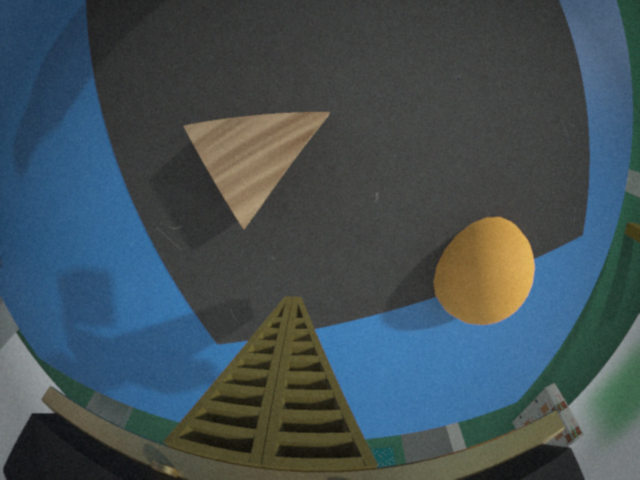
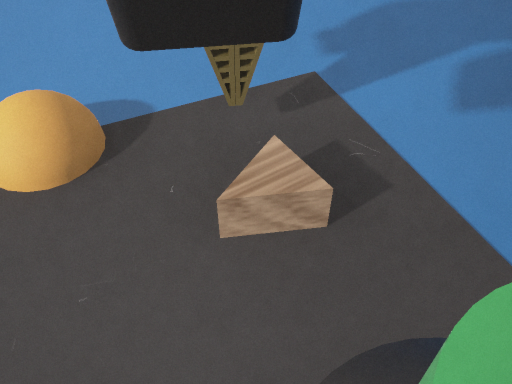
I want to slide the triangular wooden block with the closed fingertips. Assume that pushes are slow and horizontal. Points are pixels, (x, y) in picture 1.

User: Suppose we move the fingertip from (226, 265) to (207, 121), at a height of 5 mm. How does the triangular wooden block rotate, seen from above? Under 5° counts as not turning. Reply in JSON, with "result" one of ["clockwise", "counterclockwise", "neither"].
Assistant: {"result": "clockwise"}
